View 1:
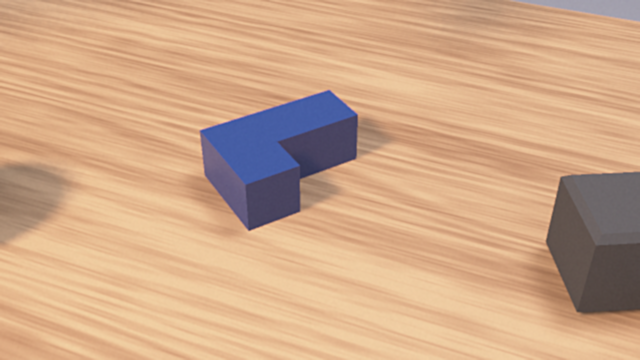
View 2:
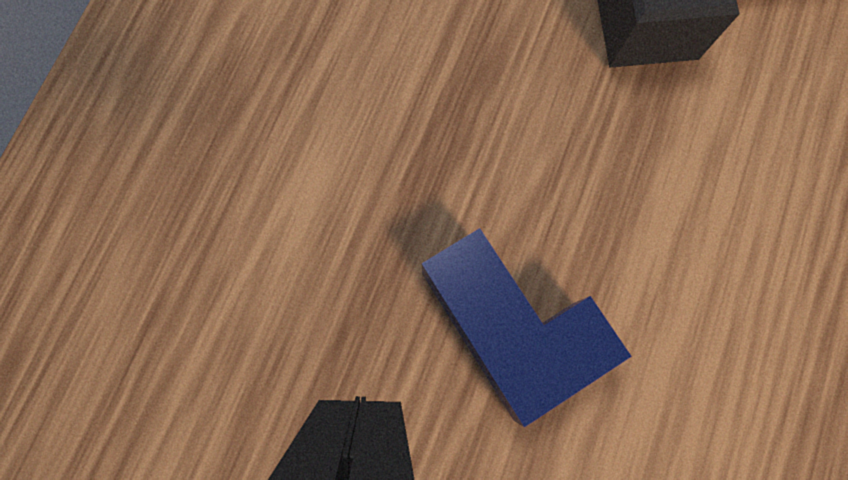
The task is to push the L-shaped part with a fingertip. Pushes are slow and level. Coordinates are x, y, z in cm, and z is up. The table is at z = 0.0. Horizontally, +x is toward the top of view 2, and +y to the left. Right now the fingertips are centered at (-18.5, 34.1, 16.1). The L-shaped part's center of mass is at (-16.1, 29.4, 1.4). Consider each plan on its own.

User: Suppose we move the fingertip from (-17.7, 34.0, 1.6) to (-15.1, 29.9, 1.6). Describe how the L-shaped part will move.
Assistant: It slides, and turns clockwise by about 30° (seen from above).

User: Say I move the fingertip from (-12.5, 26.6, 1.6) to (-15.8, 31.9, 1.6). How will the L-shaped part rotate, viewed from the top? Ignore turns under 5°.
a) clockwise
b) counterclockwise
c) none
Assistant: b

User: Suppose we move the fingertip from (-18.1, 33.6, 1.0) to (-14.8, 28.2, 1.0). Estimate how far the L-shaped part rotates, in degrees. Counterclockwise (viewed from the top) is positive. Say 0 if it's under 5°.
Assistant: -26

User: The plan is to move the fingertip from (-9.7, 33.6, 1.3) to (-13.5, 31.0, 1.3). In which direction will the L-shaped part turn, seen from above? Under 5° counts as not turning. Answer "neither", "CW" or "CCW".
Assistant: neither

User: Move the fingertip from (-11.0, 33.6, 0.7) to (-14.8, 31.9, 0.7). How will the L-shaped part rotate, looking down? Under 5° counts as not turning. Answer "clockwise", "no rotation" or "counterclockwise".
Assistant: counterclockwise

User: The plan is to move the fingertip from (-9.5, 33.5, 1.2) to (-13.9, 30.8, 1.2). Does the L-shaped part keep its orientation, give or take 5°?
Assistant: Yes

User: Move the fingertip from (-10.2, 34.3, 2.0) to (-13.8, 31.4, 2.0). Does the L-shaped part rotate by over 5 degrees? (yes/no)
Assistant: no

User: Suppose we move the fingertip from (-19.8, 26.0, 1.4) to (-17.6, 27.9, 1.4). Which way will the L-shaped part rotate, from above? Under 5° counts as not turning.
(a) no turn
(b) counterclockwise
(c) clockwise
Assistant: a
